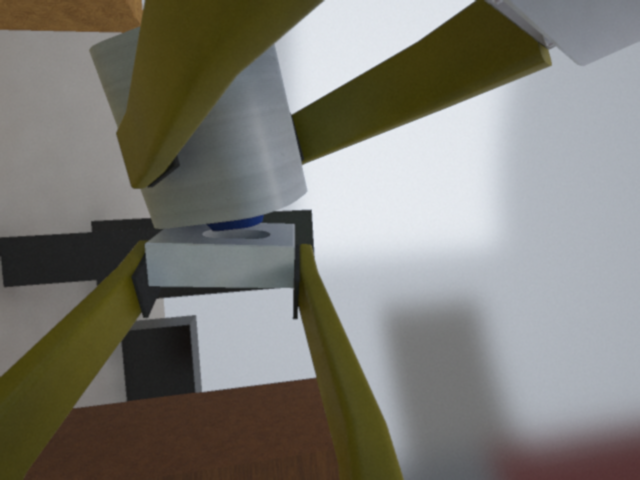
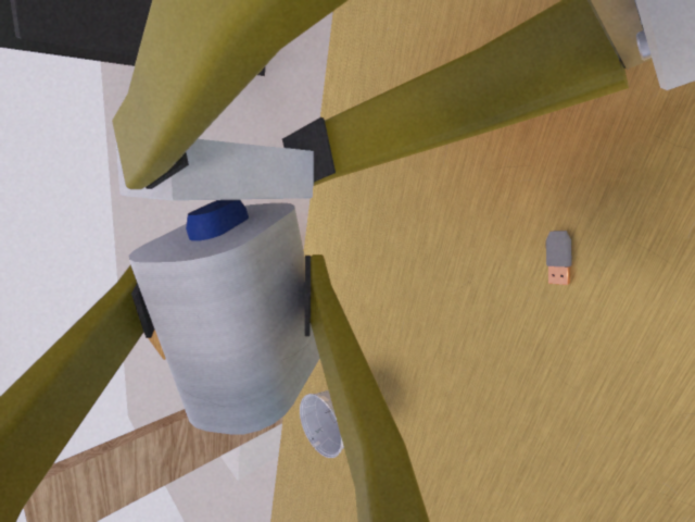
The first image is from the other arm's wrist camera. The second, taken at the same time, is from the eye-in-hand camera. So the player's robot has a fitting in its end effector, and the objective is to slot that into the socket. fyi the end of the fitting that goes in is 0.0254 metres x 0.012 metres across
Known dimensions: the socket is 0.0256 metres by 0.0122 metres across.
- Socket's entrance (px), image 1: (236,233)
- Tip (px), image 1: (236,225)
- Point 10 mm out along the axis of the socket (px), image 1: (236,208)
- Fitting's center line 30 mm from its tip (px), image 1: (213,147)
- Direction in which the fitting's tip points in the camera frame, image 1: [0.21, 0.93, 0.31]
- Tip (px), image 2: (214,205)
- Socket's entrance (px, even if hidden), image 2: (217,197)
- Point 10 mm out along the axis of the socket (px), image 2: (218,228)
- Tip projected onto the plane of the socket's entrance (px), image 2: (214,197)
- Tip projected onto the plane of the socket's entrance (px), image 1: (237,232)
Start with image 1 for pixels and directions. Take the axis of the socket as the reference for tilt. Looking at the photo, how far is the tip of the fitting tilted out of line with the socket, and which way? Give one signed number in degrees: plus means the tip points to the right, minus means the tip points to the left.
14.7°
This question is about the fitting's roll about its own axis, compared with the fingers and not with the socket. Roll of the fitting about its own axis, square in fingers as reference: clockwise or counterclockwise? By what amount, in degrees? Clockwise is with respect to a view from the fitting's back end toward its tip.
Counterclockwise, 22.5°
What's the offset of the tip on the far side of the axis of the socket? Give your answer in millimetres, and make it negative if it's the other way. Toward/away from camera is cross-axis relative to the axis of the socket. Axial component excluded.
2
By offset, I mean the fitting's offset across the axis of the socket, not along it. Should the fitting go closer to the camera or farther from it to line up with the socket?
Closer
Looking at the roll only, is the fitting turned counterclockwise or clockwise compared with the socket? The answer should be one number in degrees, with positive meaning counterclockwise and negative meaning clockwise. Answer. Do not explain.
-22.0
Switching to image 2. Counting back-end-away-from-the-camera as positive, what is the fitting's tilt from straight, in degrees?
7.3 degrees
